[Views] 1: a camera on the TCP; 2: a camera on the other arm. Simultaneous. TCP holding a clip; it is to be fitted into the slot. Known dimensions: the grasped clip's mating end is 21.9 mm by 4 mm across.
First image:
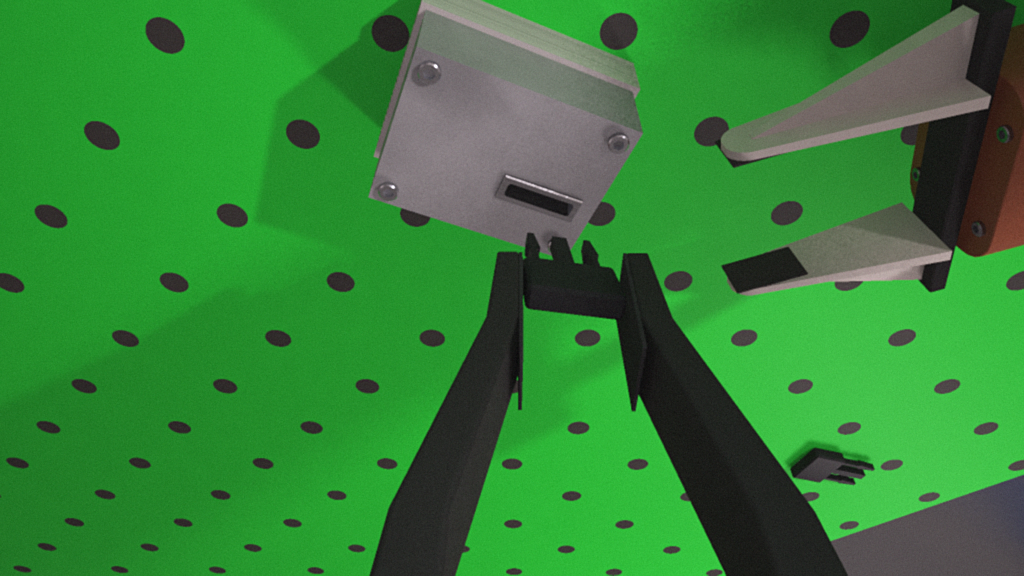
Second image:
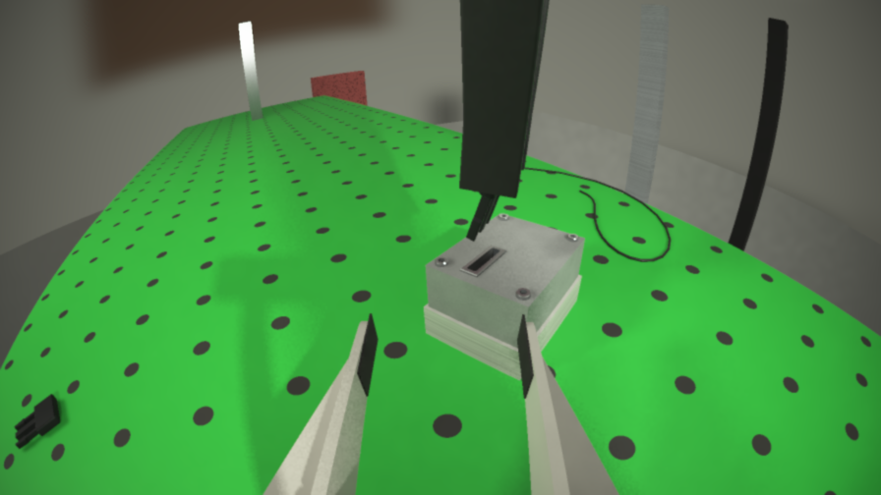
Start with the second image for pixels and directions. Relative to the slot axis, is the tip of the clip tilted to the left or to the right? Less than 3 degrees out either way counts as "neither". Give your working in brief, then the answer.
Tip at [477, 229]
10 mm back along its center line: [485, 211]
If it were straight, that would be at [478, 209]
The difference has a component of 7.0 px to the right
At about 2.31 px/mm, that's 7.0 / 2.31 = 3.0 mm
Its back end leans asin(3.0 / 10) = 17° that way, so its tip points to the left
Answer: left
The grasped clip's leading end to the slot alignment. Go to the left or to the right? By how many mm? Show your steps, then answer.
Tip at [477, 229], slot at [484, 258]
Gap along the axis ≈ 18.5 mm
Pushed straight in, it lands at [477, 264]
Its miss has a component of 6.7 px to the left
Scale that way ≈ 2.09 px/mm
Offset = 6.7 / 2.09 = 3.2 mm
Answer: right, 3.2 mm
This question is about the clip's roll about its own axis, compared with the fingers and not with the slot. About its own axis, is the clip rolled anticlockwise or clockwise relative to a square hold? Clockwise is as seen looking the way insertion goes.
clockwise
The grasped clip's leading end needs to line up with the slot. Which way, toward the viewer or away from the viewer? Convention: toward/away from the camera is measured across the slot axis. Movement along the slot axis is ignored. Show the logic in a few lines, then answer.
The second image: tip at [477, 229], slot at [484, 258]
The first image: tip at [557, 242], slot at [539, 200]
Let g be the gap along the axis, d the offset away from the second image's camera, and s the offset to the right in the second image
s ≈ -3.2 mm
In the second image it looks 13.0 mm out along the axis: 0.85 g + 0.53 d + 0.01 s = 13.0
In the first image it looks 5.2 mm across the axis (right is positive): -0.99 d - 0.12 s = 5.2
Solving: g = 18.4 mm, d = -4.9 mm
Answer: away
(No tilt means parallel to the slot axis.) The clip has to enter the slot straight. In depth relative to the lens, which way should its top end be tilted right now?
Away from the lens
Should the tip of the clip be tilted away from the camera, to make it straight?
No
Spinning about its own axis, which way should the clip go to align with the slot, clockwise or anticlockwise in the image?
It should go clockwise.
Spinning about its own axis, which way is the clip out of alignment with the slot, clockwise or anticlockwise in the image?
It's out anticlockwise.
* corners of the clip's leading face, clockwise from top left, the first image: [527, 232], [590, 240], [587, 252], [525, 244]
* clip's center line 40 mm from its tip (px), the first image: [575, 299]
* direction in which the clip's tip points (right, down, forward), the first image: [-0.05, -0.43, 0.90]
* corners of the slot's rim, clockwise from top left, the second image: [466, 268], [492, 247], [501, 250], [475, 271]
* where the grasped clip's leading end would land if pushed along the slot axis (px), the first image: [555, 206]
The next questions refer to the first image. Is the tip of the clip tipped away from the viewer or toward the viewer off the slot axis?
away
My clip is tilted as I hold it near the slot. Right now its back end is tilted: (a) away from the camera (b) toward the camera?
b
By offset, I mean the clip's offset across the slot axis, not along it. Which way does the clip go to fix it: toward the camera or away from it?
Toward the camera, 2.7 mm.
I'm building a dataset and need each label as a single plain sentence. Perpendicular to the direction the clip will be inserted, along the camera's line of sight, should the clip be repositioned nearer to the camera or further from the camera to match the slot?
It should be repositioned nearer to the camera.
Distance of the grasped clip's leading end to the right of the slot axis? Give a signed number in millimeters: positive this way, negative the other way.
5.2
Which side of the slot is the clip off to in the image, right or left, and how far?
Right, 5.2 mm
